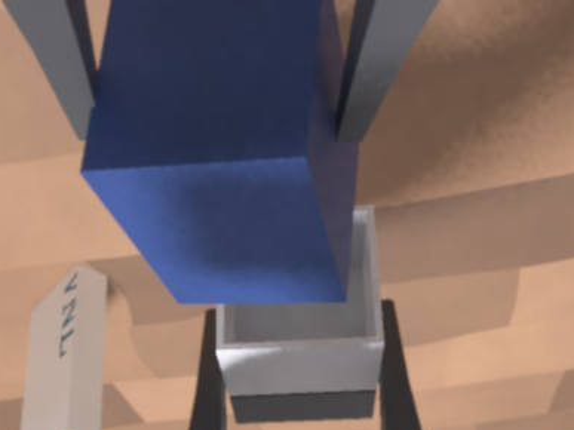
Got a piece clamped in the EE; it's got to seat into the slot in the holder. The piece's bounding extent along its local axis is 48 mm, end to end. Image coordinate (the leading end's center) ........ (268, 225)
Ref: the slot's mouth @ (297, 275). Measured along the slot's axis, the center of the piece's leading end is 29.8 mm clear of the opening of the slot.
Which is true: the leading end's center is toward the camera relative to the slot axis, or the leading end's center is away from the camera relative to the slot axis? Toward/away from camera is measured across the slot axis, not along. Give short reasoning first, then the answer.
Leading end at (268, 225), slot at (297, 275)
Gap along the axis ≈ 29.8 mm
Pushed straight in, it lands at (276, 300)
Its miss has a component of 23.1 px toward the camera
Scale that way ≈ 3.41 px/mm
Offset = 23.1 / 3.41 = 6.8 mm
=> toward
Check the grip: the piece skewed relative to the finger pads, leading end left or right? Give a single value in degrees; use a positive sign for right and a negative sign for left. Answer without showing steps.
+16
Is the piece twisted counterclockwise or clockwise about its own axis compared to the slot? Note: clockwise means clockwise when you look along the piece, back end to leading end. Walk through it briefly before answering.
Across its leading end, its midline runs from (189, 229) to (353, 222)
Matched to the slot, that would run from (188, 238) to (353, 212)
So it's rolled about 7° clockwise
=> clockwise
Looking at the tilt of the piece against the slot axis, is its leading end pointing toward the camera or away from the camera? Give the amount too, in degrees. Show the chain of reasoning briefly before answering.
Leading end at (268, 225)
30 mm back along its center line: (232, 137)
If it were straight, that would be at (257, 119)
The difference has a component of 12.6 px toward the camera
At about 4.38 px/mm, that's 12.6 / 4.38 = 2.9 mm
Its back end leans asin(2.9 / 30) = 6° that way, so its leading end points away from the camera
=> away, 6°
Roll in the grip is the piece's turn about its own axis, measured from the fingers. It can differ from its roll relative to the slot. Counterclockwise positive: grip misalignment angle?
-7°
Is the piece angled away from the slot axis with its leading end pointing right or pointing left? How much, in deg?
right, 9°
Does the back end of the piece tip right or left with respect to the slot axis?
left
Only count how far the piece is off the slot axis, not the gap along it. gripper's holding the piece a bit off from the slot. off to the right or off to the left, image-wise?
to the left
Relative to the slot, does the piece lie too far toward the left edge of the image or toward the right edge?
It lies too far toward the left edge.
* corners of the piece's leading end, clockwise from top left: (199, 157), (359, 146), (346, 302), (179, 304)
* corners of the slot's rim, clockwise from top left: (224, 220), (366, 210), (376, 336), (223, 344)
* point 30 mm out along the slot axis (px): (292, 196)
